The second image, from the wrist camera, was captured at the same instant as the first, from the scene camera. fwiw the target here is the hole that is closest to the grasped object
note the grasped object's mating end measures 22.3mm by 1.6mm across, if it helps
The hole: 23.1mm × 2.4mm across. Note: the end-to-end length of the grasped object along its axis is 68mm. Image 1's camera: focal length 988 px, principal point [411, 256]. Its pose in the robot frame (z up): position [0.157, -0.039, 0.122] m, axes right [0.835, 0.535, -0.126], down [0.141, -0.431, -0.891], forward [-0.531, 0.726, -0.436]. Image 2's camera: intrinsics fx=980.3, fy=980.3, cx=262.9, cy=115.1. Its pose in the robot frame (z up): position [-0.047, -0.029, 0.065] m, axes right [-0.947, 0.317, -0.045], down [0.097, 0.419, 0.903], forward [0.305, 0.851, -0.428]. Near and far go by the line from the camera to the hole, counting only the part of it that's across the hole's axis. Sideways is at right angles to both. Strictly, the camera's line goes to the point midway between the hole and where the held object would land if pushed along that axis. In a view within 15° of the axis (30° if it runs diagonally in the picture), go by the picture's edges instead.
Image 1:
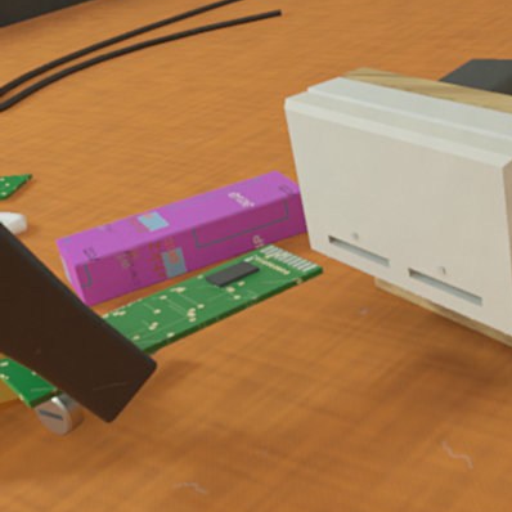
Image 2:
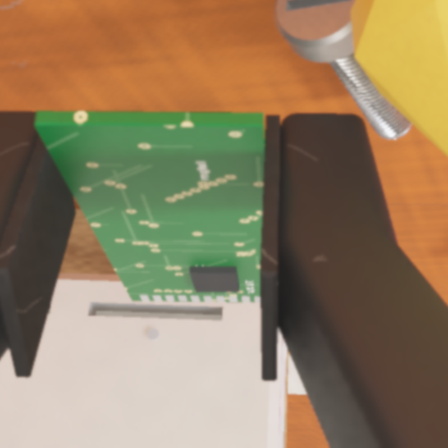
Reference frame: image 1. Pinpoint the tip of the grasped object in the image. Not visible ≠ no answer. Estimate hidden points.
[296, 258]
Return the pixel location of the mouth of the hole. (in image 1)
[357, 251]
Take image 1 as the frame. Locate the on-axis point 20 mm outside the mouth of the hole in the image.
[287, 284]
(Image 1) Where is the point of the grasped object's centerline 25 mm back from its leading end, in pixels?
[202, 299]
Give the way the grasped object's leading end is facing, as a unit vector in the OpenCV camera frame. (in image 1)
[0.76, -0.37, 0.54]
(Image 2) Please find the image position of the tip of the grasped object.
[201, 297]
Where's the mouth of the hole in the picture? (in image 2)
[155, 311]
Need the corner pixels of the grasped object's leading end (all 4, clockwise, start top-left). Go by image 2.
[132, 291], [271, 293], [271, 303], [132, 301]
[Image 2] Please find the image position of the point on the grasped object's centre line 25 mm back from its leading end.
[188, 250]
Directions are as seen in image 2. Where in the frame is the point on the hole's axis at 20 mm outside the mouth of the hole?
[137, 278]
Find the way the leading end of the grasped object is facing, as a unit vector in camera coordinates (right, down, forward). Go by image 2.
[0.02, 0.42, 0.91]
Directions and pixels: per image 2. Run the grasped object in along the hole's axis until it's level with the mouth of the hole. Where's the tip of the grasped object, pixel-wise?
[208, 314]
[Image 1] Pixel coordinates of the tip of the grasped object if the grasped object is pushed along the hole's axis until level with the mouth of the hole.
[334, 240]
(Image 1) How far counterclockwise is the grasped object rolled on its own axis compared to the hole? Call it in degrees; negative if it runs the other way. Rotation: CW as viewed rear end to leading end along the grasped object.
2
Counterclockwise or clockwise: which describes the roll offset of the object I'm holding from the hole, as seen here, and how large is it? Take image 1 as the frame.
Counterclockwise, 2°.
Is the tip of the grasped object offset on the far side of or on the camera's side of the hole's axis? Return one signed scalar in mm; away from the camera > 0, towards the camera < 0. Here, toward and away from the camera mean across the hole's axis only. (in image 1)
8
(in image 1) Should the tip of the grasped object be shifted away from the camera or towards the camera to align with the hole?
towards
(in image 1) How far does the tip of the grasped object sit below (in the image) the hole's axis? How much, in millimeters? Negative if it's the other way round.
-5
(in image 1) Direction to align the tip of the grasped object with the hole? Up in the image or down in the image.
down
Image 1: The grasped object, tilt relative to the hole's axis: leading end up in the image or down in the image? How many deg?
1° down
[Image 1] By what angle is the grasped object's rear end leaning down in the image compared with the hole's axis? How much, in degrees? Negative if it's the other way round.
-1
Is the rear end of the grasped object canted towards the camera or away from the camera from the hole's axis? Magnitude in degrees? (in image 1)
1° away
